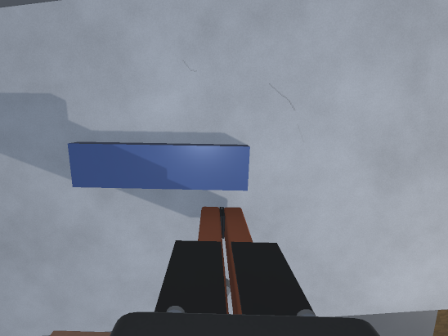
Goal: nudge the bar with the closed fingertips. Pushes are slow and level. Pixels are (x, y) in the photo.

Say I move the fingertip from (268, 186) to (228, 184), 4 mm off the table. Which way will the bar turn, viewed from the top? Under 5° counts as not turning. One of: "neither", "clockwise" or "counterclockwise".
neither
